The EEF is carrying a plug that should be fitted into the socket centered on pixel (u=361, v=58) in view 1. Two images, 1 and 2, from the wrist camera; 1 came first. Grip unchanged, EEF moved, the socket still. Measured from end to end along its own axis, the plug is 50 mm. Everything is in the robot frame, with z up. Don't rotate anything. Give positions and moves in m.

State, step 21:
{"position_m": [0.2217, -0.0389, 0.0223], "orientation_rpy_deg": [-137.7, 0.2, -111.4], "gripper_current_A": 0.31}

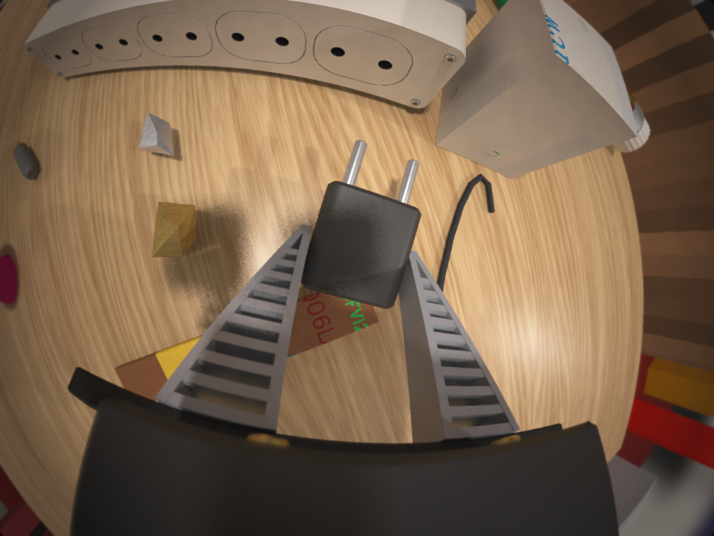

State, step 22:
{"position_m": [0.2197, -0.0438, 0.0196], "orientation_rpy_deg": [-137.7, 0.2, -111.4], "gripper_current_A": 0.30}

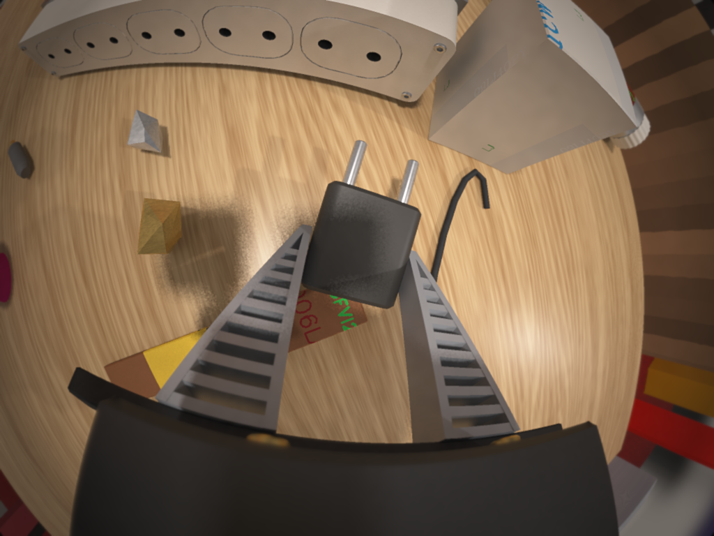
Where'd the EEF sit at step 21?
[0.2217, -0.0389, 0.0223]

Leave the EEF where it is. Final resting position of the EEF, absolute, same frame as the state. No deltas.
[0.2197, -0.0438, 0.0196]
